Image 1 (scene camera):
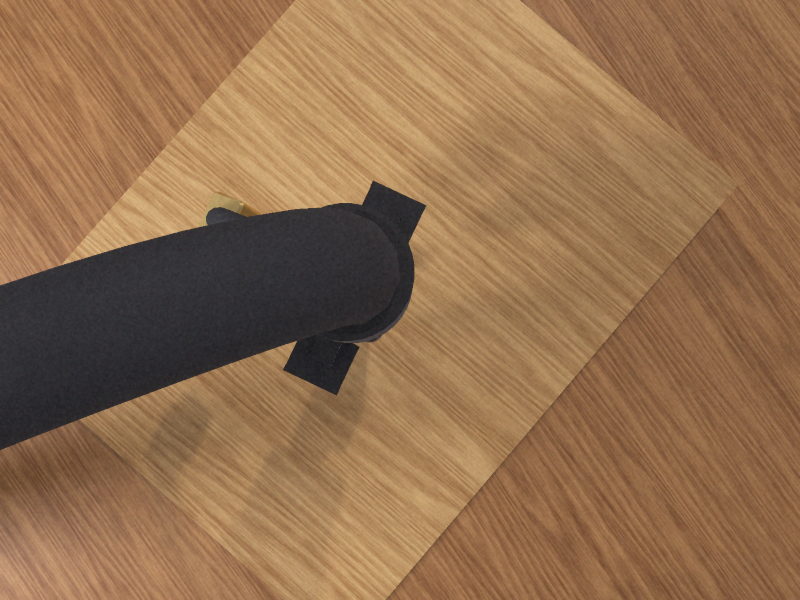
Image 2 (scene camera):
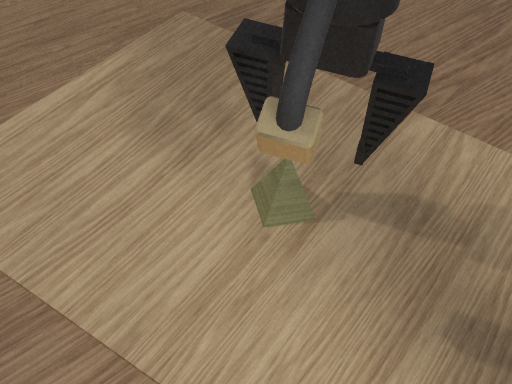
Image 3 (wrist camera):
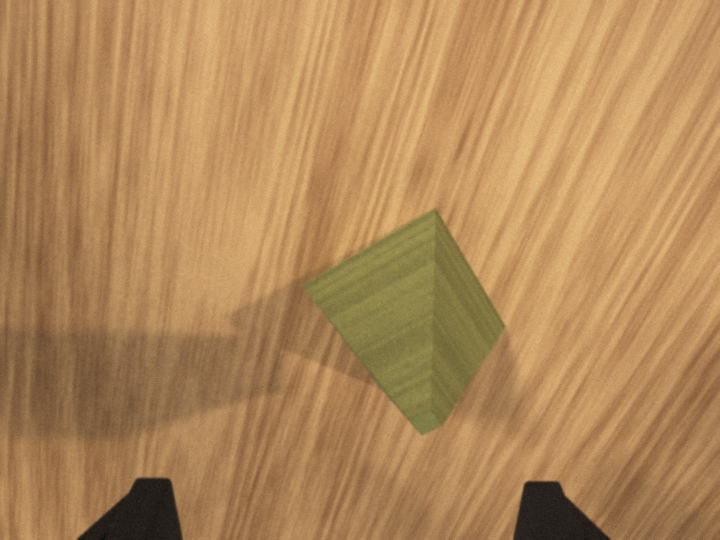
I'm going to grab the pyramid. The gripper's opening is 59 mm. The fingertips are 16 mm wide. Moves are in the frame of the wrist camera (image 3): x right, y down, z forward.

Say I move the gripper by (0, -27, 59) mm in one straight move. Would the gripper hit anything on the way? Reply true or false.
true
